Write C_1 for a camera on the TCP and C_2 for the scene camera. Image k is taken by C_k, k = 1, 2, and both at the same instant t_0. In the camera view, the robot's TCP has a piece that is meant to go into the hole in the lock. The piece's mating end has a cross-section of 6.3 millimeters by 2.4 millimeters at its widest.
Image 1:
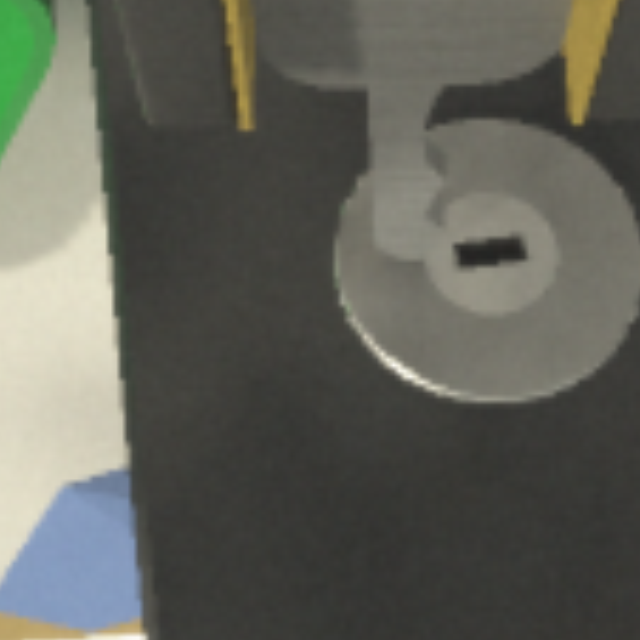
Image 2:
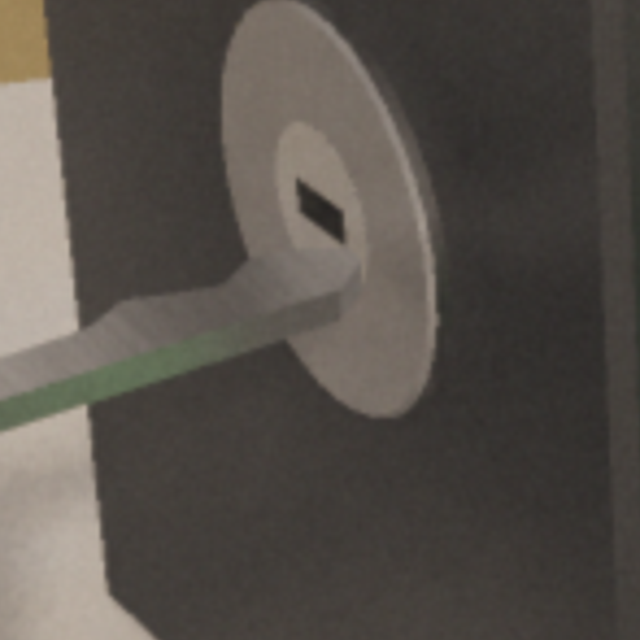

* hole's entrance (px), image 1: (490, 252)
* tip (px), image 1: (410, 247)
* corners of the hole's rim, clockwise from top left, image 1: (452, 243), (522, 234), (528, 260), (457, 270)
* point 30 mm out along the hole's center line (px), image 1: (532, 77)
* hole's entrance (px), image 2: (321, 211)
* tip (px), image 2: (353, 269)
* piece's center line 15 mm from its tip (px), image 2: (150, 334)
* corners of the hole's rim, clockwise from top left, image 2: (296, 175), (344, 211), (347, 248), (299, 212)
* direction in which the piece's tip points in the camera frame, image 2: [0.78, -0.30, 0.55]
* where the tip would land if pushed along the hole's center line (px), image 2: (377, 262)
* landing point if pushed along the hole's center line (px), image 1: (409, 255)

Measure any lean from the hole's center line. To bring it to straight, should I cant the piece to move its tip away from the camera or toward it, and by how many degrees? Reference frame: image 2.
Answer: Tip toward the camera, 2°

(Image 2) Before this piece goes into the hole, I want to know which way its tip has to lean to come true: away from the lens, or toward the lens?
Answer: Toward the lens

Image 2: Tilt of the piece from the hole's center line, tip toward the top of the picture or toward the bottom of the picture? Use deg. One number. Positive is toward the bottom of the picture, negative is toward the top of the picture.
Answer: -1

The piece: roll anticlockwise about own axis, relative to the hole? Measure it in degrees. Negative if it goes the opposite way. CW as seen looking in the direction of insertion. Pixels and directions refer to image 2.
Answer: -7

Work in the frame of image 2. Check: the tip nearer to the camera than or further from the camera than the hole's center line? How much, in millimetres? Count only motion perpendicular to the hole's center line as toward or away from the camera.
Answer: 6 mm nearer

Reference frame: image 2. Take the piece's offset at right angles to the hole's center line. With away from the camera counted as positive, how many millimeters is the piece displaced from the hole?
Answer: -6 mm

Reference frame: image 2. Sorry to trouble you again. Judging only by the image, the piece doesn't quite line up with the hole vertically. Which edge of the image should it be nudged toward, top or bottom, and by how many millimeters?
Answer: Top, 4 mm

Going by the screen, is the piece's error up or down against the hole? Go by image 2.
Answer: The error is down on the screen.

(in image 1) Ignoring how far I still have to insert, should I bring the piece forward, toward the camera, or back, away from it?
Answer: I should bring it back.

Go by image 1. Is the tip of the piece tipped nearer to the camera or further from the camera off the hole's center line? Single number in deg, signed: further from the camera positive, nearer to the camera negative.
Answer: 1

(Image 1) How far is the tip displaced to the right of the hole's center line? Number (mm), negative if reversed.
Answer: -7

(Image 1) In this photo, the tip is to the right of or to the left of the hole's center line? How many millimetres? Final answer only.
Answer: 7 mm left
